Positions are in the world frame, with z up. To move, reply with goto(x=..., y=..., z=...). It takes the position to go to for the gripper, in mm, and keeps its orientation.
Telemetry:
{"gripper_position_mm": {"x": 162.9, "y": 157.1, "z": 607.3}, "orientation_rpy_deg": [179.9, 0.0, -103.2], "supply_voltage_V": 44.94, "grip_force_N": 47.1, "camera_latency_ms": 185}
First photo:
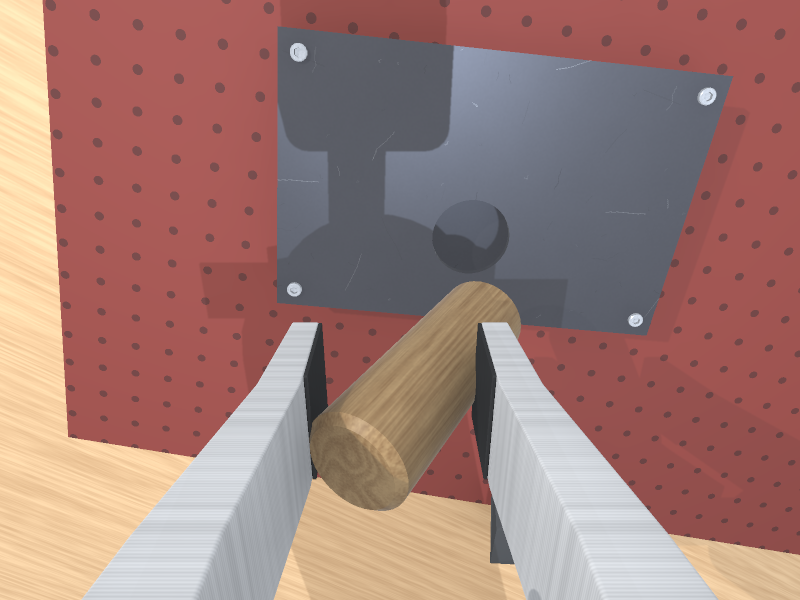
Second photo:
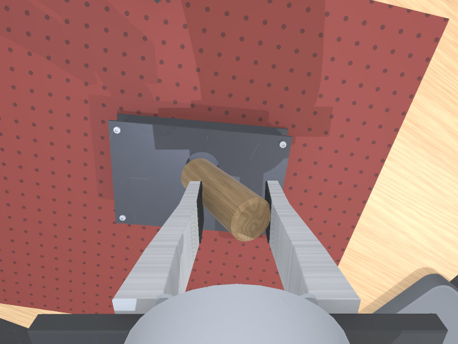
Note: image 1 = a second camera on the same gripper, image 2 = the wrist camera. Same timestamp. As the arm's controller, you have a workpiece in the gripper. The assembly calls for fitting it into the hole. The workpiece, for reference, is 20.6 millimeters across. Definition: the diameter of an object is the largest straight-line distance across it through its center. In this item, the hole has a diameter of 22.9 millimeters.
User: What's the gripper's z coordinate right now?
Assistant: 607.3 mm
